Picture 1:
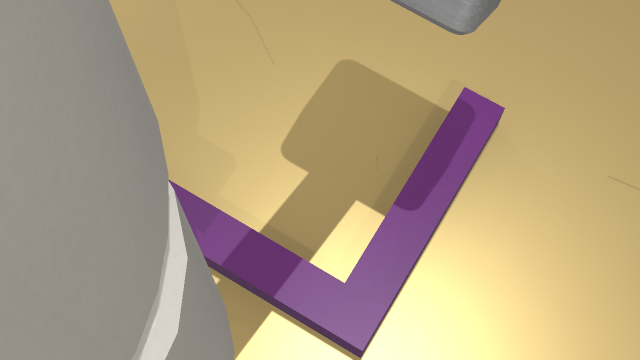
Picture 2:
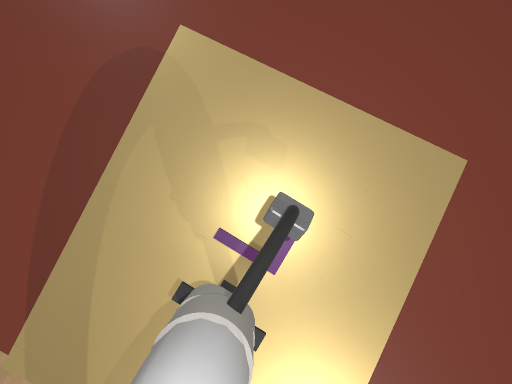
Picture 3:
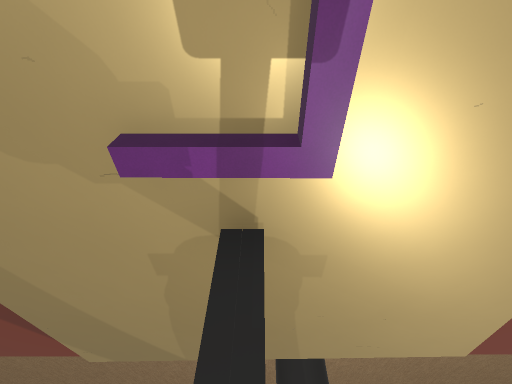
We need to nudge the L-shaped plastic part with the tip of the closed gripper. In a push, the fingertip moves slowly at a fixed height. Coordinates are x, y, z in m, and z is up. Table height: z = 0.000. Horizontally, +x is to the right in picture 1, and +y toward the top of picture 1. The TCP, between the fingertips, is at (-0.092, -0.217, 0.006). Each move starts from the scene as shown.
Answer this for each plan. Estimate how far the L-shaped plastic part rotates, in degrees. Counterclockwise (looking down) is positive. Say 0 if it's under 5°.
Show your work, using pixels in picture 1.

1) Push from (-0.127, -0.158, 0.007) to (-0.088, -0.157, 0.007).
Center of mass: (329, 230)
Path: (59, 230) to (184, 227)
Looking along the push, its line passes 0.002 m left of the center of mass.
The fingertip meets that side 57° from head-on, so it slides along it, and the force ends up left of the center of mass.
That turns it clockwise.
Answer: -11

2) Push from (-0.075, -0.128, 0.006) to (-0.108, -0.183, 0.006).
Center of mass: (329, 230)
Path: (228, 143) to (113, 307)
Looking along the push, its line passes 0.044 m right of the center of mass.
Pushing on the right turns it counterclockwise.
Answer: 39

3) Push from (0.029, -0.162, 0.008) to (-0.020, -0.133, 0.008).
Center of mass: (329, 230)
Path: (551, 240) to (394, 154)
Looking along the push, its line passes 0.033 m right of the center of mass.
Pushing on the right turns it counterclockwise.
Answer: 25

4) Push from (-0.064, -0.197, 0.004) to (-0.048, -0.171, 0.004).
Center of mass: (329, 230)
Path: (254, 355) to (307, 271)
Looking along the push, its line passes 0.001 m right of the center of mass.
That leaves almost no lever to turn it.
Answer: 0

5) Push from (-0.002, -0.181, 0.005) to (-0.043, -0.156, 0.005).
Center of mass: (329, 230)
Path: (455, 302) to (324, 226)
Looking along the push, its line passes 0.001 m right of the center of mass.
That leaves almost no lever to turn it.
Answer: 0

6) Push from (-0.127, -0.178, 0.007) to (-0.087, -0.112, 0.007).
Center of mass: (329, 230)
Path: (53, 292) to (194, 99)
Looking along the push, its line passes 0.062 m left of the center of mass.
Pushing on the left turns it clockwise.
Answer: -37

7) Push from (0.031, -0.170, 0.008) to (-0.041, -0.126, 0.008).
Center of mass: (329, 230)
Path: (562, 265) to (328, 135)
Looking along the push, its line passes 0.027 m right of the center of mass.
Pushing on the right turns it counterclockwise.
Answer: 39
